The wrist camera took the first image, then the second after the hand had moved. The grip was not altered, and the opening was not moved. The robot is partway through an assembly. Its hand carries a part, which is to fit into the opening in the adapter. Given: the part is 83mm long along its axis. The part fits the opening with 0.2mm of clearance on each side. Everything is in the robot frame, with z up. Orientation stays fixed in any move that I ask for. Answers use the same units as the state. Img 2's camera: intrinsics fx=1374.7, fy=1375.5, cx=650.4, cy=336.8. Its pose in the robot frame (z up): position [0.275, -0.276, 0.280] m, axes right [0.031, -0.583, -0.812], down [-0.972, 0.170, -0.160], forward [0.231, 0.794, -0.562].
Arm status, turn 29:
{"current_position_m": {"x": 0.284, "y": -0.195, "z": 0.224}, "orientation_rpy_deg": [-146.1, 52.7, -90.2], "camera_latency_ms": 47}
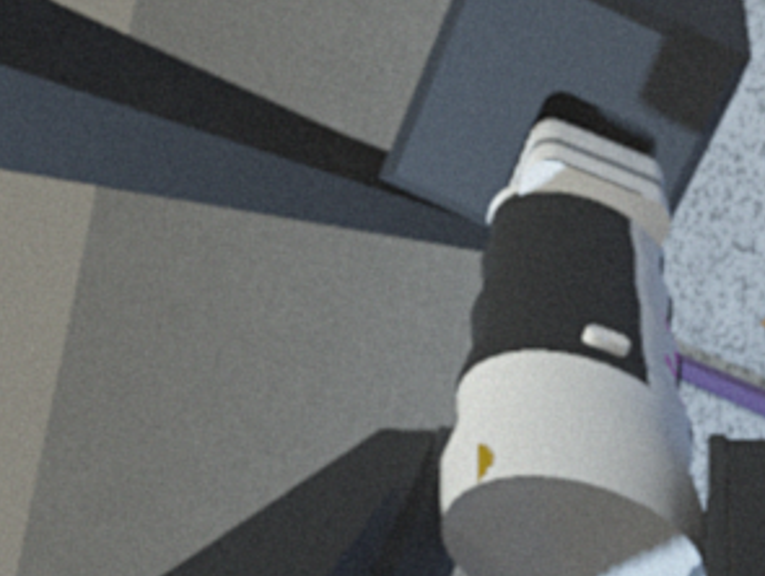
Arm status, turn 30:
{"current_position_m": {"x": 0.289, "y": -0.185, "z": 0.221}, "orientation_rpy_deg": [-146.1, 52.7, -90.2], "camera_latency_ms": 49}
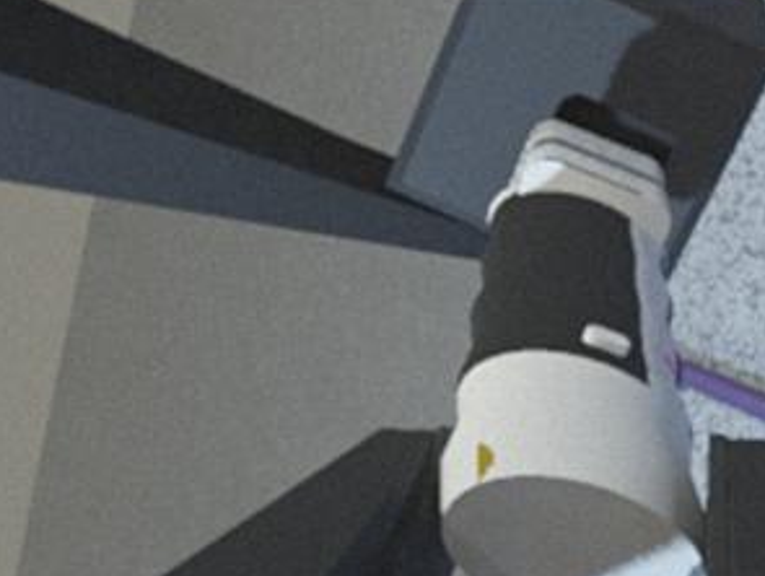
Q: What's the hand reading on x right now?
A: 0.289
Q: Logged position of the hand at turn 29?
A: {"x": 0.284, "y": -0.195, "z": 0.224}
